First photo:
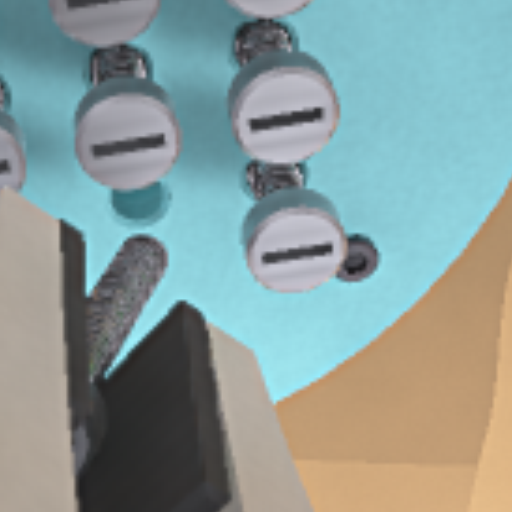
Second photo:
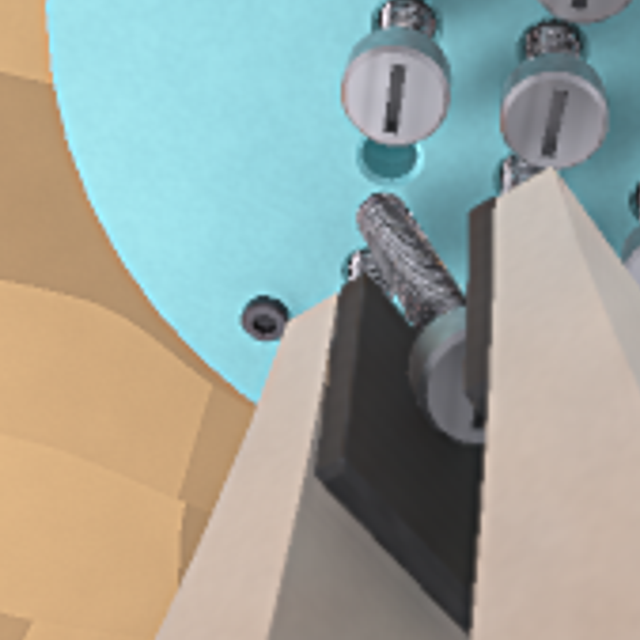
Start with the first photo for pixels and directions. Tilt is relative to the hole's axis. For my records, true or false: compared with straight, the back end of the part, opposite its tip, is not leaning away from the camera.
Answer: True

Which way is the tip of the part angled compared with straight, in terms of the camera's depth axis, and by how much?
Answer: Away from the camera, 14.0°

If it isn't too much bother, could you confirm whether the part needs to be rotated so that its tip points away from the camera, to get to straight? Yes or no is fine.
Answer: No

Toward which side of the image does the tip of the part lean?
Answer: Right

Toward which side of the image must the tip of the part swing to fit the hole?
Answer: Left
